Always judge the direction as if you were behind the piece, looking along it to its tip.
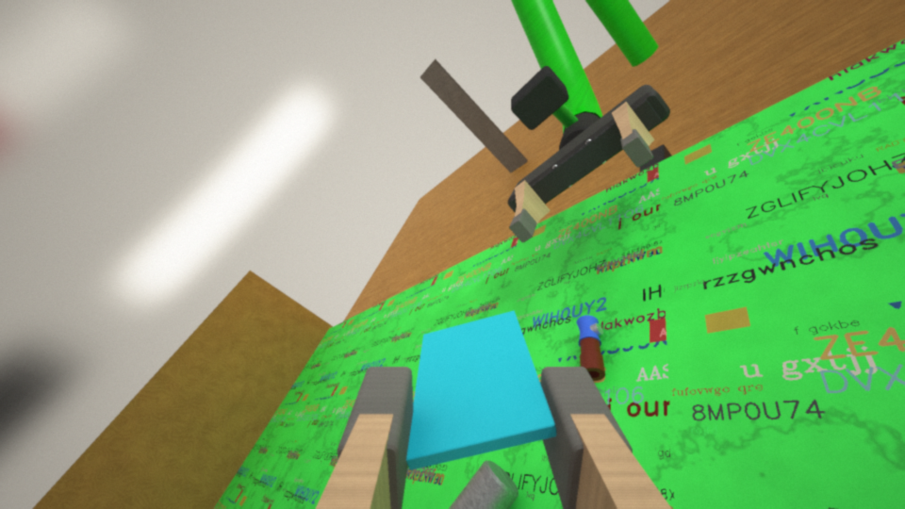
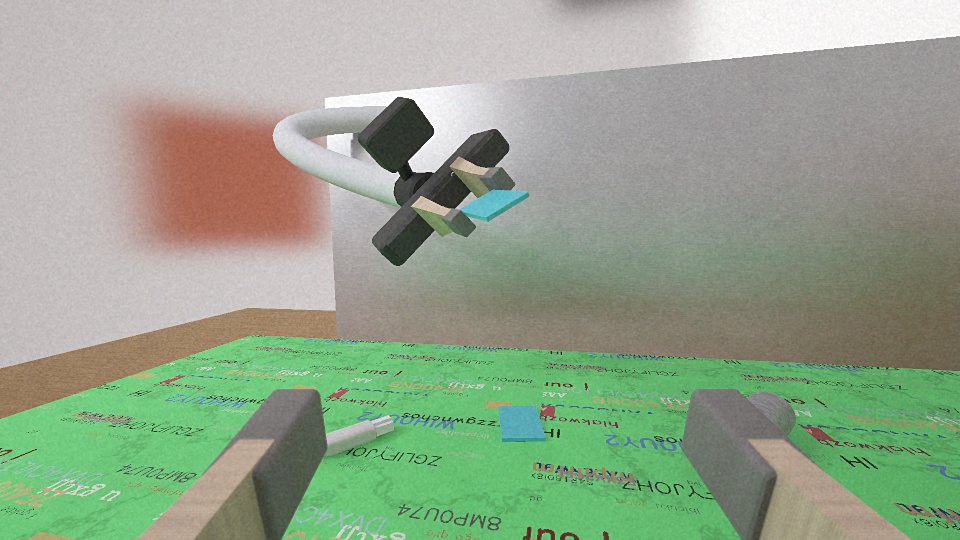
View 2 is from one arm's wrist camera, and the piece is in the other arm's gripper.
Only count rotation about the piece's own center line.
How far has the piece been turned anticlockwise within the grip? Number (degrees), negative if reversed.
16
